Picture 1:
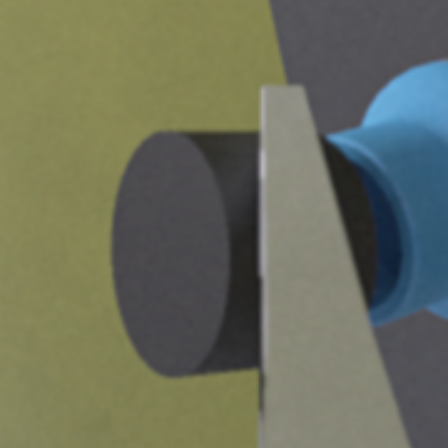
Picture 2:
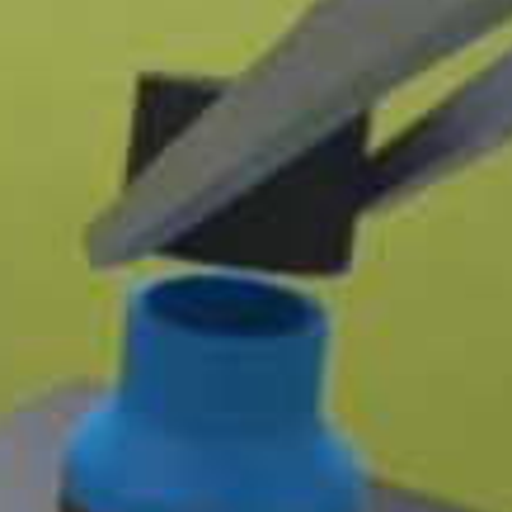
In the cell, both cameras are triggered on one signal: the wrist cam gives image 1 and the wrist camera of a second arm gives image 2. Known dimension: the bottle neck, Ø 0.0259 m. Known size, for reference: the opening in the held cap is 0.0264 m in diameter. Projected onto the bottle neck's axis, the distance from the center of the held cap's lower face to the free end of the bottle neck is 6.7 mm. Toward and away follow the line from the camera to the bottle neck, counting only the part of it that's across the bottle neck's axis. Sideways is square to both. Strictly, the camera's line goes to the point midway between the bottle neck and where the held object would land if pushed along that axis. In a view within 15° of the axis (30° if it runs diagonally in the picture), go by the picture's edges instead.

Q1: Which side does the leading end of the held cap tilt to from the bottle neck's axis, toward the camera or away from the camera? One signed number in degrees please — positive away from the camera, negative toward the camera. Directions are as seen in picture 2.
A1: -13

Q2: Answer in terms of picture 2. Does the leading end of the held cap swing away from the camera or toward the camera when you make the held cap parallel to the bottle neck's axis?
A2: away

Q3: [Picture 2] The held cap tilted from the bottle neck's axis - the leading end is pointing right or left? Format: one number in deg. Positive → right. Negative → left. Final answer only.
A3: -2

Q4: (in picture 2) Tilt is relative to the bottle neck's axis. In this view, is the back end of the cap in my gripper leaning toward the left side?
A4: No
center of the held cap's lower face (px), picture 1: [307, 245]
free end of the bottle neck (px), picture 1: [344, 232]
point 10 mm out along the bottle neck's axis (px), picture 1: [288, 251]
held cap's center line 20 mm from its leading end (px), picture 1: [173, 251]
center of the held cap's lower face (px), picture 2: [231, 255]
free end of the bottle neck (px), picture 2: [227, 304]
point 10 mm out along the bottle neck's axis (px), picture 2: [234, 230]
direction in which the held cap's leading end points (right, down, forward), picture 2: [-0.11, 0.98, 0.15]
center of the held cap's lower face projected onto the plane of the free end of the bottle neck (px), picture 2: [226, 304]
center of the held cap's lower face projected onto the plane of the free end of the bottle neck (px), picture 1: [344, 232]
